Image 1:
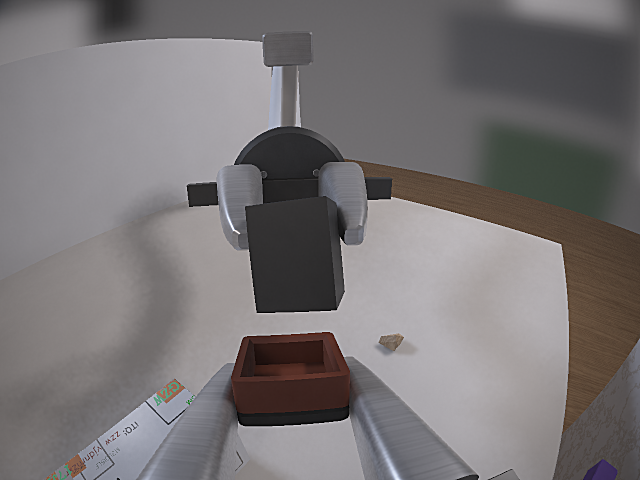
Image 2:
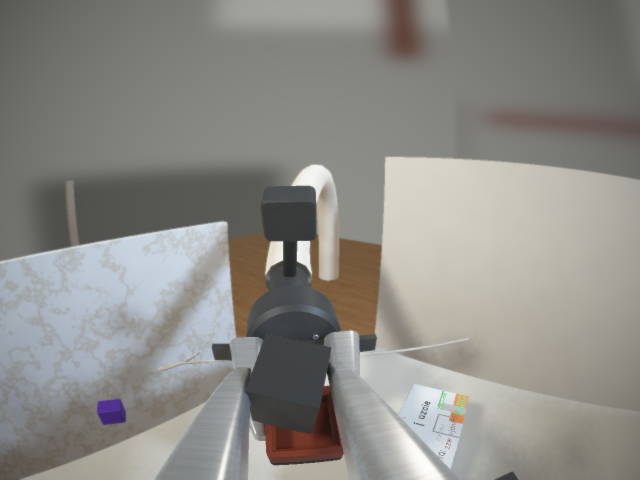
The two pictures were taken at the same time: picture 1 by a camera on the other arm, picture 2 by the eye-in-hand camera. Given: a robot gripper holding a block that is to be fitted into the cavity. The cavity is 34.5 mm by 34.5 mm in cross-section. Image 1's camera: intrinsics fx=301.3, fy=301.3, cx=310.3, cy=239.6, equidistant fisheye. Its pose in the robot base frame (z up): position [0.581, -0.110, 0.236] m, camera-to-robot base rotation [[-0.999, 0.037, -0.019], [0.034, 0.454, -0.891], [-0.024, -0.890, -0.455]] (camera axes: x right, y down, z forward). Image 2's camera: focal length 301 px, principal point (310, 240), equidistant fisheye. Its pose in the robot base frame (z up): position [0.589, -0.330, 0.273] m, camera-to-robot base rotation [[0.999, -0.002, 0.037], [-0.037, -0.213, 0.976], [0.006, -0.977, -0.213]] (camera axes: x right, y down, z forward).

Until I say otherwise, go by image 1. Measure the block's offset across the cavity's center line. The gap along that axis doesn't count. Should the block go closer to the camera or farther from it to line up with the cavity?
Farther
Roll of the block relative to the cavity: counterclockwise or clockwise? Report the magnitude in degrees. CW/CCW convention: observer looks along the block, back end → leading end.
17° clockwise
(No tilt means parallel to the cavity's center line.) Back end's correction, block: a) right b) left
a
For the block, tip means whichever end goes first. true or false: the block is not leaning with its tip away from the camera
true
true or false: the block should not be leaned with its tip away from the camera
false
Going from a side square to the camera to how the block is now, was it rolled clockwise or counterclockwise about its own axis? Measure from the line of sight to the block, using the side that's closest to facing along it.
clockwise
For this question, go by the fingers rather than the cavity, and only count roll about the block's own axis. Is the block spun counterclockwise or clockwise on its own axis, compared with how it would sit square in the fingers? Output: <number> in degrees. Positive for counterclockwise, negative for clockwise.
-17
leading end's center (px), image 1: (304, 302)
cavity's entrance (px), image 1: (288, 353)
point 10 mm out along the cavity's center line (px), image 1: (287, 333)
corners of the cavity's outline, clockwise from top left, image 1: (253, 340), (322, 336), (334, 369), (245, 374)
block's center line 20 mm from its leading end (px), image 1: (299, 254)
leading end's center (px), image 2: (288, 402)
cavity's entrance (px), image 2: (303, 420)
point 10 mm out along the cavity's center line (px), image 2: (303, 414)
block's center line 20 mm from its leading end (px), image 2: (289, 388)
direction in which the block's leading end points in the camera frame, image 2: [-0.08, 0.79, 0.61]
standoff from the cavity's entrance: 24.1 mm
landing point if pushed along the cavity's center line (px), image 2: (290, 418)
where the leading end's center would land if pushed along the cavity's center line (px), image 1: (306, 354)
